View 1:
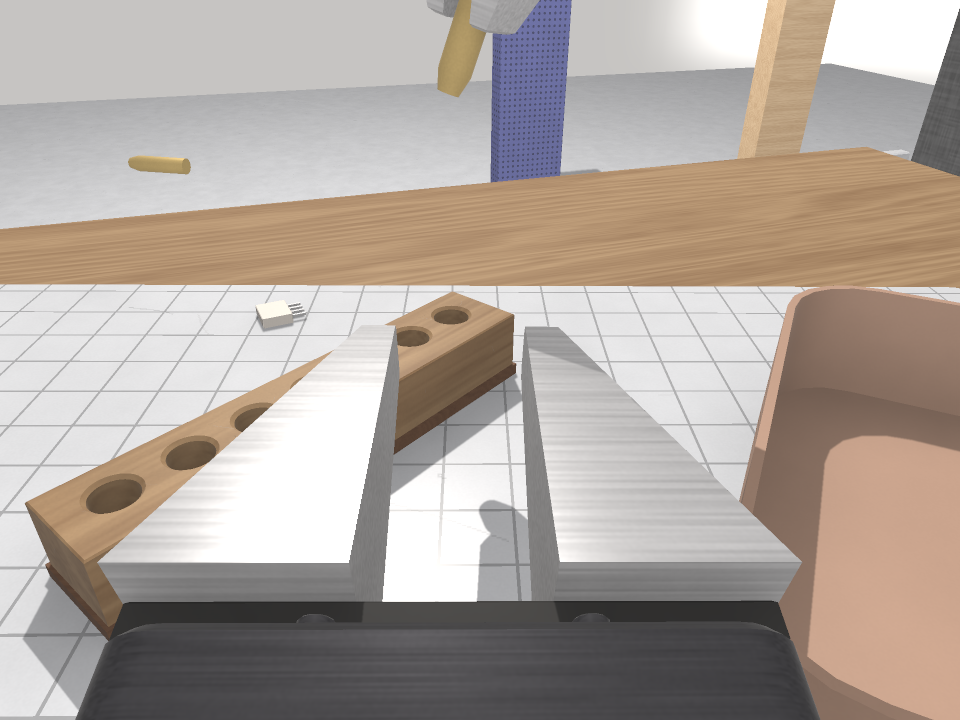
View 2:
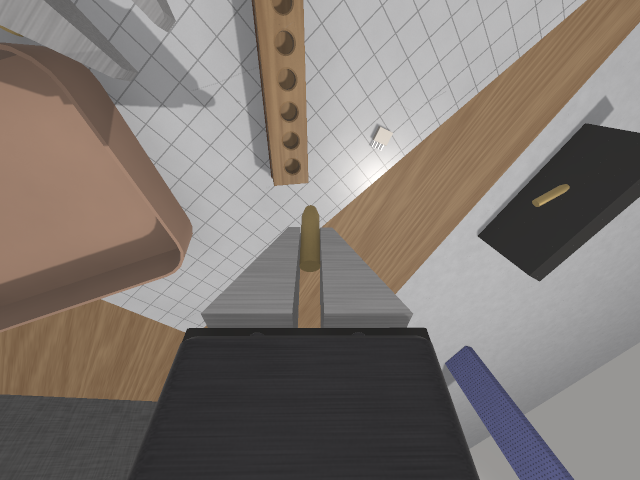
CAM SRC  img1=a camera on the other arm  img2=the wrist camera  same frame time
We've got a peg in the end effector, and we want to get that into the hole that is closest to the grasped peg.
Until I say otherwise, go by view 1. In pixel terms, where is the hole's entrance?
[451, 314]
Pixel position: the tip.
[447, 93]
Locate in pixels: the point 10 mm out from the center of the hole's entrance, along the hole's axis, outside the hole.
[450, 290]
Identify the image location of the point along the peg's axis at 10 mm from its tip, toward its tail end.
[458, 61]
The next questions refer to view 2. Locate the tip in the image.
[310, 209]
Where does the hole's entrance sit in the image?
[292, 166]
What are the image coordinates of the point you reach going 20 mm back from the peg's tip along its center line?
[310, 234]
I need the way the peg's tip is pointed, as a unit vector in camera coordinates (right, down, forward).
[-0.01, -0.78, 0.63]
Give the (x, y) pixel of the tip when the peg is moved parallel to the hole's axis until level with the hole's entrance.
[294, 168]
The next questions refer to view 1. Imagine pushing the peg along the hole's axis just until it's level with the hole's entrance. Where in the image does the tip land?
[451, 312]
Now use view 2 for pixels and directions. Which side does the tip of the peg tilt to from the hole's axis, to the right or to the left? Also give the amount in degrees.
16 degrees right
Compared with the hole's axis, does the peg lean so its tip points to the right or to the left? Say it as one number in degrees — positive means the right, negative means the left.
16
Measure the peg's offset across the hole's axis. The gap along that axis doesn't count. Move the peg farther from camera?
No
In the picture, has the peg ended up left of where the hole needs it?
No
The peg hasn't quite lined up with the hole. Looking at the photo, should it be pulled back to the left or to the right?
It should be pulled back to the left.
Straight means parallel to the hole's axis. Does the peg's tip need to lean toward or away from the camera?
It needs to lean away from the camera.
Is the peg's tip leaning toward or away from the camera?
It's leaning toward the camera.
